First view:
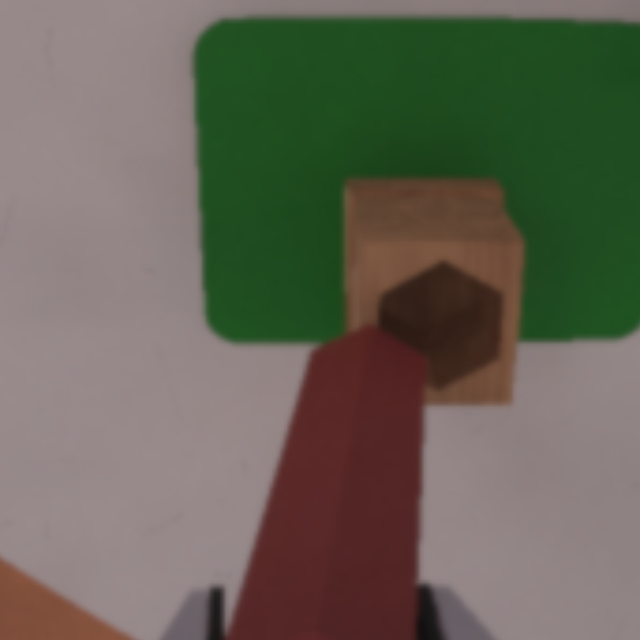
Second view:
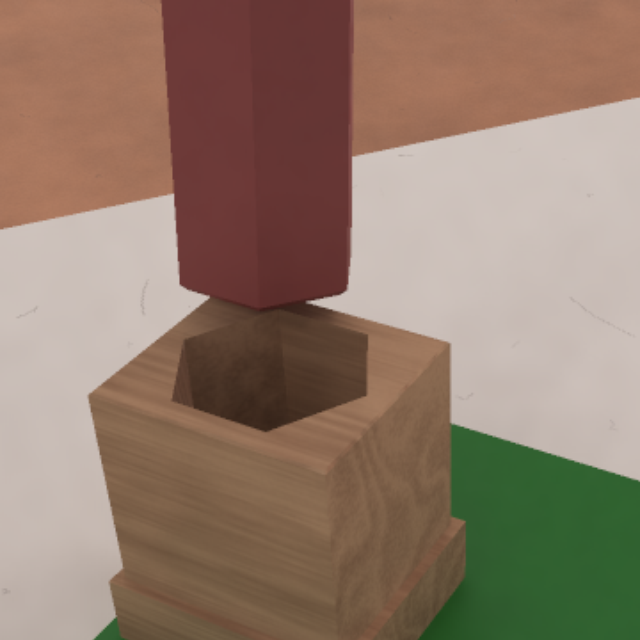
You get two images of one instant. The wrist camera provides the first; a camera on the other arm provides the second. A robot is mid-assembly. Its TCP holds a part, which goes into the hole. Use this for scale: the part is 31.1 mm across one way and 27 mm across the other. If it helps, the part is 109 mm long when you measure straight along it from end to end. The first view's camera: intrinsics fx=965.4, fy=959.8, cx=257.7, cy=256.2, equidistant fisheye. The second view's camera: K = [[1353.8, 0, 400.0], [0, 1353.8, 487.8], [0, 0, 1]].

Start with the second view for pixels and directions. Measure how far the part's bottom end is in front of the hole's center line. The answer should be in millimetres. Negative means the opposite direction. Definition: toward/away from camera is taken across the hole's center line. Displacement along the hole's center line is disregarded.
-21.1
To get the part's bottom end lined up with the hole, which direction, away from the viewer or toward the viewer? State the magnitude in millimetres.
21.1 mm toward
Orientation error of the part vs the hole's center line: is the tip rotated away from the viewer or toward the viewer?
Toward
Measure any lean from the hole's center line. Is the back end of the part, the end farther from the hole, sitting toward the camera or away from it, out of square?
Away from it
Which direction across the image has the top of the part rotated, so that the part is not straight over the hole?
Right
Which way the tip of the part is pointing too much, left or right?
It points too much to the left.
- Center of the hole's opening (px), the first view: (440, 327)
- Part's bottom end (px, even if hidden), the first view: (367, 381)
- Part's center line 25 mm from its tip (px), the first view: (359, 432)
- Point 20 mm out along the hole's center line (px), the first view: (451, 363)
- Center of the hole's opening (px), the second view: (272, 366)
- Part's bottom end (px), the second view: (268, 274)
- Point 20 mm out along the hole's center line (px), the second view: (261, 253)
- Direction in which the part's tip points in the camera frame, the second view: [-0.03, 0.84, 0.55]
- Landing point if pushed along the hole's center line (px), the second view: (270, 297)
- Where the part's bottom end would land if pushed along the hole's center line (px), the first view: (366, 373)
